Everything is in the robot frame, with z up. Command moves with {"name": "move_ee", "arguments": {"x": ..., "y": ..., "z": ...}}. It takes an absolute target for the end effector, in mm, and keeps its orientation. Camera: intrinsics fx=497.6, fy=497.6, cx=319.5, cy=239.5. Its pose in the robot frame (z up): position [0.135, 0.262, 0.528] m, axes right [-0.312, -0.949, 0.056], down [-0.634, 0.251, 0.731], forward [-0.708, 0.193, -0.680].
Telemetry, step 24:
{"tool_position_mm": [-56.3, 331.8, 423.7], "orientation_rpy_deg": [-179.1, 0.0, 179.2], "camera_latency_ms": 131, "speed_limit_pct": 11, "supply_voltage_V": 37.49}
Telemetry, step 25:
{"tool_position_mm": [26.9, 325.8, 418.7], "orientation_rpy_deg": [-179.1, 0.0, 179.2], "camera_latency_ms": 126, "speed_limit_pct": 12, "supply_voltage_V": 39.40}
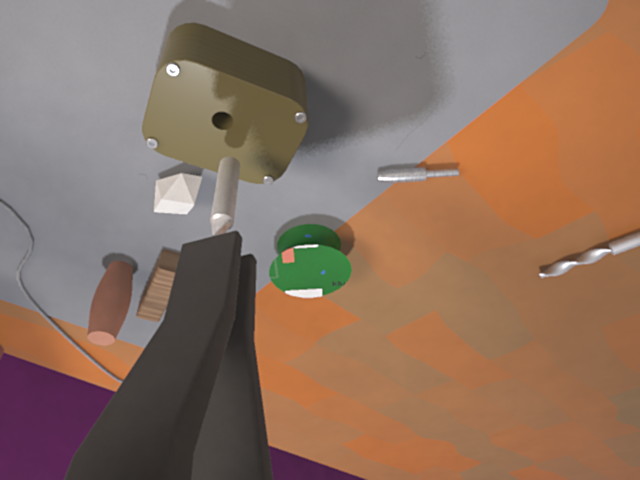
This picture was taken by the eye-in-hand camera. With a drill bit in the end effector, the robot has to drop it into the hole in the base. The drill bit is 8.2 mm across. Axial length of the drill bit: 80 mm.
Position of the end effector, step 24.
[-56.3, 331.8, 423.7]

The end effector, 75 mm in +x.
{"name": "move_ee", "arguments": {"x": 101.9, "y": 325.8, "z": 418.7}}

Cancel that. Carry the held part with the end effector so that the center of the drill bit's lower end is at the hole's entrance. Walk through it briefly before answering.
Now at [26.9, 325.8, 418.7]
Move by [12.7, -1.9, -11.4]
x: 26.9 + 12.7 = 39.6
y: 325.8 - 1.9 = 323.9
z: 418.7 - 11.4 = 407.3
=> {"name": "move_ee", "arguments": {"x": 39.6, "y": 323.9, "z": 407.3}}
